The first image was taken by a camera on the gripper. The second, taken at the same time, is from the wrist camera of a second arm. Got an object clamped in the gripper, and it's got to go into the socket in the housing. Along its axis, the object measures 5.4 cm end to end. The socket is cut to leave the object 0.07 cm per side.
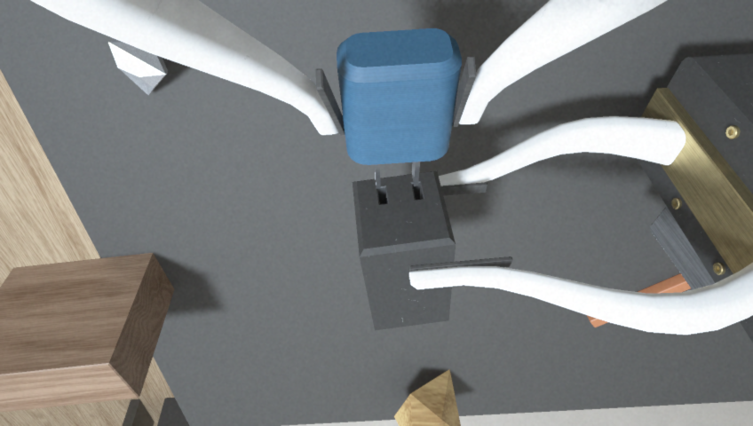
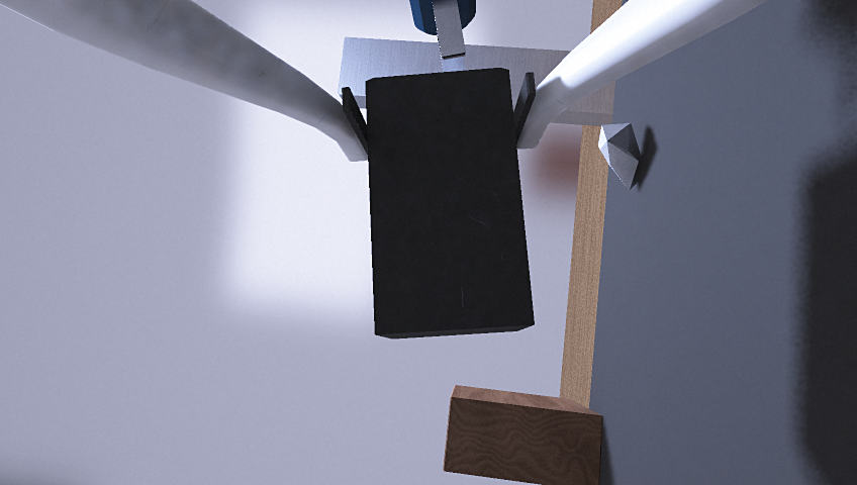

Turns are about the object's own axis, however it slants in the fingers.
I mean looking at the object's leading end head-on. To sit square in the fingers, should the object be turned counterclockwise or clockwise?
counterclockwise
